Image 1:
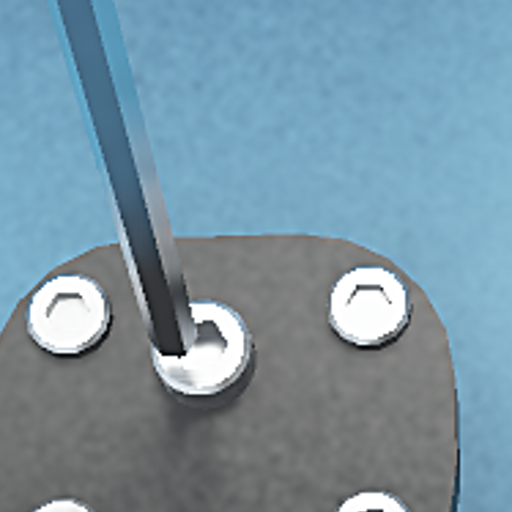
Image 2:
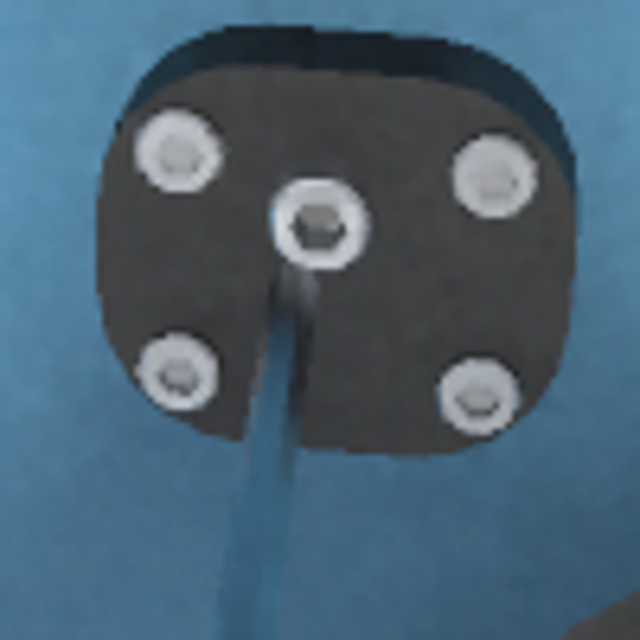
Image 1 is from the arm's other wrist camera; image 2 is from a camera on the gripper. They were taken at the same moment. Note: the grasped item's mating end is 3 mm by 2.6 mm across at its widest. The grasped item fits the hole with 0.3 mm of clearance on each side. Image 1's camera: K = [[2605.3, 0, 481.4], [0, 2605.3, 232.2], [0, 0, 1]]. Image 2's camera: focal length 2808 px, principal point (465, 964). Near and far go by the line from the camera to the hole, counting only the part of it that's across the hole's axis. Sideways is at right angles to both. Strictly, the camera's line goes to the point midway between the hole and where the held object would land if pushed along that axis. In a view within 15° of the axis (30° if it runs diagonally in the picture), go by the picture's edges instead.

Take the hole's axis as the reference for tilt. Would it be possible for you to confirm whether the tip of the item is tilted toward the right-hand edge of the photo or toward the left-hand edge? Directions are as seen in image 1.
It is tilted toward the left-hand edge.
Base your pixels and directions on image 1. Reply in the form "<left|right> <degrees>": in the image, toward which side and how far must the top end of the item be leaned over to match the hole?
left 3
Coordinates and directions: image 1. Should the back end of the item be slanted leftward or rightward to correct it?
It should be slanted leftward.
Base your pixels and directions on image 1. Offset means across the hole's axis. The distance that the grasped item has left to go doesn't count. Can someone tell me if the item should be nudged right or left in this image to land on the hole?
It should be nudged right.
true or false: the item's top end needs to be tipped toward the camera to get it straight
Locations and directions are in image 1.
true
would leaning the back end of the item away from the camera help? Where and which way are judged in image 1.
no
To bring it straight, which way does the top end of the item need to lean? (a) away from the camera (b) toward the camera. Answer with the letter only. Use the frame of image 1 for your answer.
b
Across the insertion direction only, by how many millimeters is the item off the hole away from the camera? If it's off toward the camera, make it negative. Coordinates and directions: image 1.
-0.7 mm
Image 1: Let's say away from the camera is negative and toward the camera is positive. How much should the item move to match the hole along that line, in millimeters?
-0.7 mm
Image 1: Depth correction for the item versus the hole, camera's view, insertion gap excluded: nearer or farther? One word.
farther
